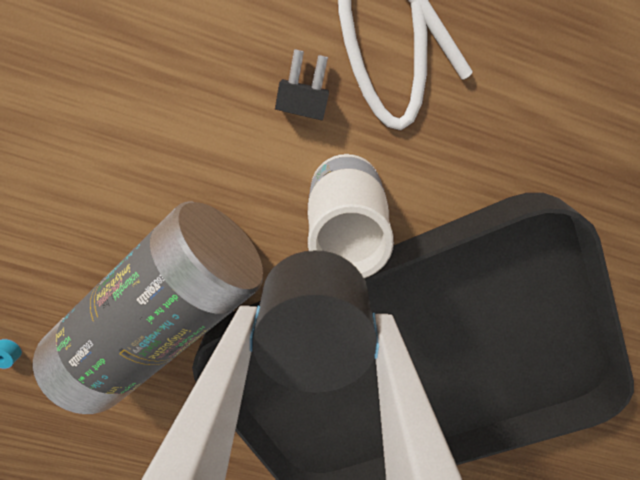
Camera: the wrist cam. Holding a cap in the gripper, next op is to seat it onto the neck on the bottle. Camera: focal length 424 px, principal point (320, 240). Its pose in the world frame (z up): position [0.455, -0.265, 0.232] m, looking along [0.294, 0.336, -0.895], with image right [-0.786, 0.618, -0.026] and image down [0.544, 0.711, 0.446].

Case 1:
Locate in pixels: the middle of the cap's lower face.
(315, 295)
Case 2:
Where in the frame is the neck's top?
(350, 244)
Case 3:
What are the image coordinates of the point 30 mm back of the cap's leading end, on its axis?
(315, 346)
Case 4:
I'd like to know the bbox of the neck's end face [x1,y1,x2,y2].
[309, 206, 391, 279]
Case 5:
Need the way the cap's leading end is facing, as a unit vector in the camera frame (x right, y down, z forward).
[0.00, -0.44, 0.90]
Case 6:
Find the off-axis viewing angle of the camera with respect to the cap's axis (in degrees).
33.9°
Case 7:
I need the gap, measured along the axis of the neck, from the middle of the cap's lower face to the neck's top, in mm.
20.3 mm
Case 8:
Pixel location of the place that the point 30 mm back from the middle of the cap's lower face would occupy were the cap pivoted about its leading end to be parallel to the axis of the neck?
(312, 346)
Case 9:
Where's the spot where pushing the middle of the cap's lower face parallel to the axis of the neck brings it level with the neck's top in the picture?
(317, 270)
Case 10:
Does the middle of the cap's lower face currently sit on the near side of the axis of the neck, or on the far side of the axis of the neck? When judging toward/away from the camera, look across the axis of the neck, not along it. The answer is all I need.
Far side
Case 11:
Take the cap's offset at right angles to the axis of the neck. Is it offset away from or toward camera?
Away
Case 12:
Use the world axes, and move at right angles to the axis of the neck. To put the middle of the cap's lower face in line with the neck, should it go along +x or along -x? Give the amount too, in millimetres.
-x, 19.3 mm
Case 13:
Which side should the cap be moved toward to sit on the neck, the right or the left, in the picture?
right
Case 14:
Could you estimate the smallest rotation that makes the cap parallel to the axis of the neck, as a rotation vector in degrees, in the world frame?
[1, 1, 0]
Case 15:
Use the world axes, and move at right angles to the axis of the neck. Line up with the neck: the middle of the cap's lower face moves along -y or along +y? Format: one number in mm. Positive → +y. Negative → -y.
-1.2
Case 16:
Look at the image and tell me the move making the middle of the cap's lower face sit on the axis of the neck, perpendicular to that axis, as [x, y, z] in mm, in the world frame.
[-19.3, -1.2, 0.0]
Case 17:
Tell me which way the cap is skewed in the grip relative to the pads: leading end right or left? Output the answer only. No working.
Left
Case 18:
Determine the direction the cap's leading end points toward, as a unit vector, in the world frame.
[0.03, -0.02, -1.00]
